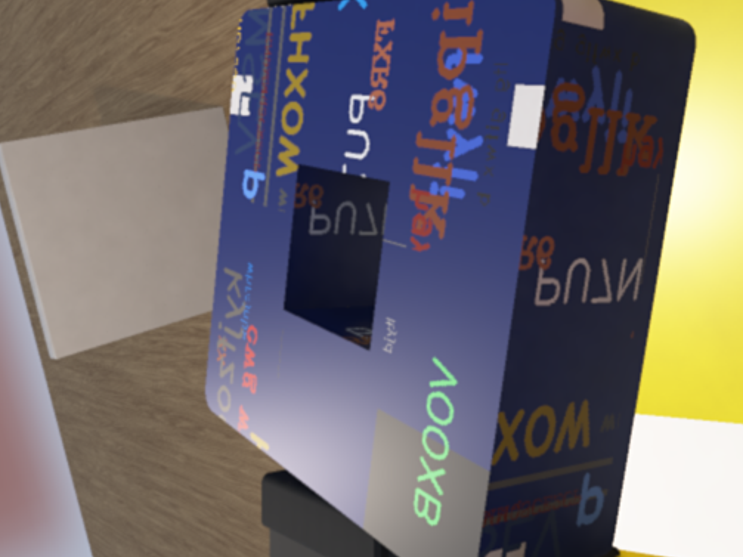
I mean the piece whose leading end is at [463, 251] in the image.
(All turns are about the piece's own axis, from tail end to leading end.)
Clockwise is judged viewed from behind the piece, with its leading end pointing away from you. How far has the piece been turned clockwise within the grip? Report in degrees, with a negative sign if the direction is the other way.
10
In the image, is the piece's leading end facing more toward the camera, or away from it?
Away
